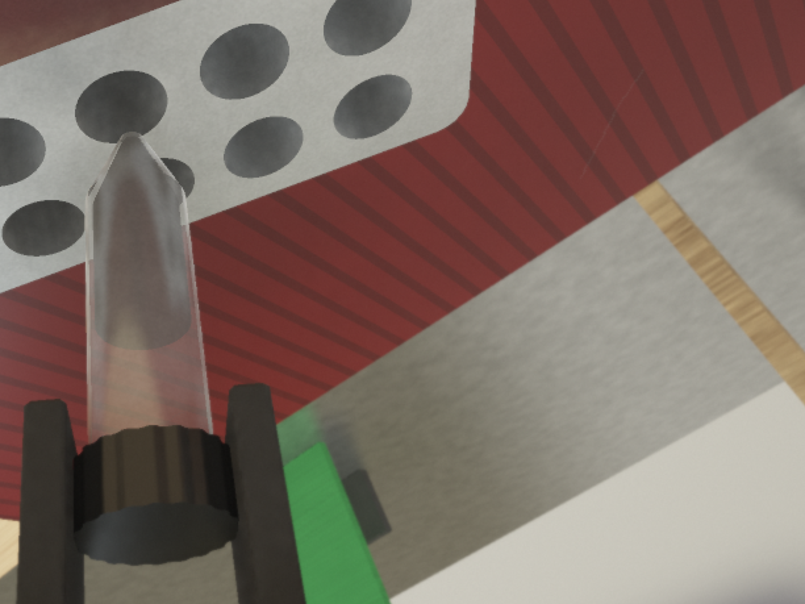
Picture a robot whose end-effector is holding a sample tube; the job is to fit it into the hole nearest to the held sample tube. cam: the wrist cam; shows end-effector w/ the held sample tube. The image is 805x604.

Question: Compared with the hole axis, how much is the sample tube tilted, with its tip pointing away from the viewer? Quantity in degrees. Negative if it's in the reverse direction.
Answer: 3
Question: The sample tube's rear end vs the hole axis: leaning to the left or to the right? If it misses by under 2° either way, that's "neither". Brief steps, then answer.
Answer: Tip at (131, 140)
50 mm back along its center line: (148, 402)
If it were straight, that would be at (217, 392)
The difference has a component of 68.1 px to the left
At about 7.51 px/mm, that's 68.1 / 7.51 = 9.1 mm
Its rear end leans asin(9.1 / 50) = 10° that way, so its tip points to the right
Answer: left
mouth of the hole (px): (121, 108)
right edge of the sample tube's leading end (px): (143, 138)
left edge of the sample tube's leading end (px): (120, 142)
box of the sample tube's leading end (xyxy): [119, 131, 143, 148]
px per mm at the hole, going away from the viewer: 4.2
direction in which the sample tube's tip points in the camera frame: [-0.10, -0.77, 0.64]
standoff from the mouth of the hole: 8.4 mm
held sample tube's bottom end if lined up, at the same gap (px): (132, 140)
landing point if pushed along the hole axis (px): (120, 107)
